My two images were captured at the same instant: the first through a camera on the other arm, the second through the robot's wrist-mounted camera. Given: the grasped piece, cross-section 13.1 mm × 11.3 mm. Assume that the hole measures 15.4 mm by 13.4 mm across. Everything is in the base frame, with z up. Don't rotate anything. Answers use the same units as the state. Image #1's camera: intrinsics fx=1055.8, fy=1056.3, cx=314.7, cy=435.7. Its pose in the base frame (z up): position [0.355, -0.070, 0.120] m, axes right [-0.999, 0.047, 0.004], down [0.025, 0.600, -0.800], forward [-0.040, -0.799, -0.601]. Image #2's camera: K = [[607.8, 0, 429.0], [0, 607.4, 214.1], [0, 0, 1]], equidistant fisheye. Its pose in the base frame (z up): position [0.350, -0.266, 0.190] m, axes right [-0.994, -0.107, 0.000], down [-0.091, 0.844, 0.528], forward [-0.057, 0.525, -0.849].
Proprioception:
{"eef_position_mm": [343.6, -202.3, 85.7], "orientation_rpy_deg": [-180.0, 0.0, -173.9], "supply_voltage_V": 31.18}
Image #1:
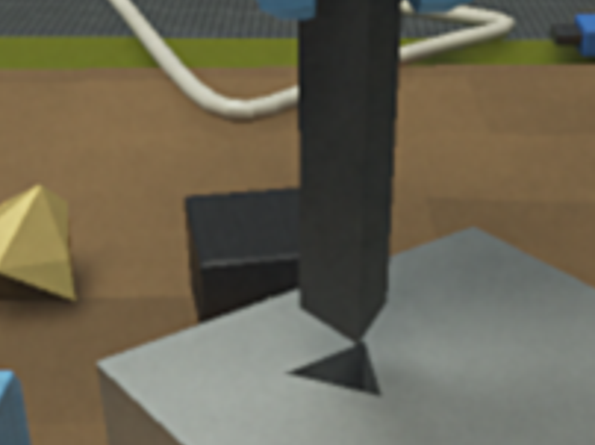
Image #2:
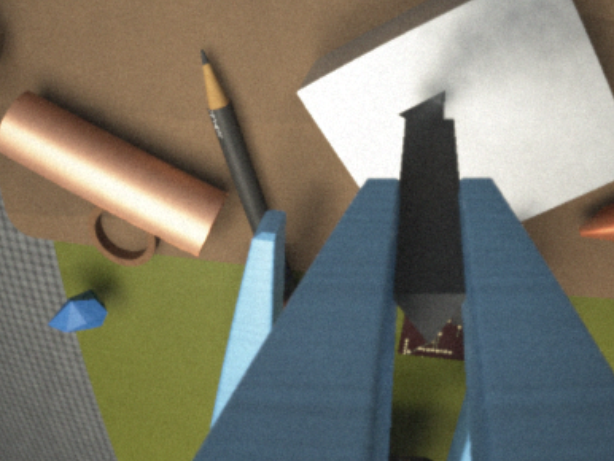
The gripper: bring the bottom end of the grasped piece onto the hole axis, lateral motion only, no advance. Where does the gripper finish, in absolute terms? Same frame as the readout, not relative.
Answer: [344.0, -203.0, 85.7]
